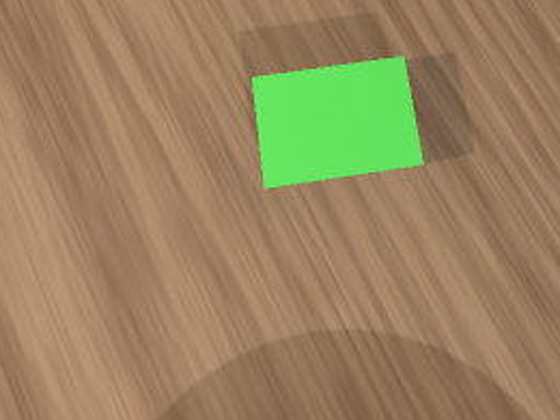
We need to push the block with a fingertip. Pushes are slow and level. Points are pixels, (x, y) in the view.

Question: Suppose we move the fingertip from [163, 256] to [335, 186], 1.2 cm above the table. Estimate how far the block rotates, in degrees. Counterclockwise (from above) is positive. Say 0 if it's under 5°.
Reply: 0
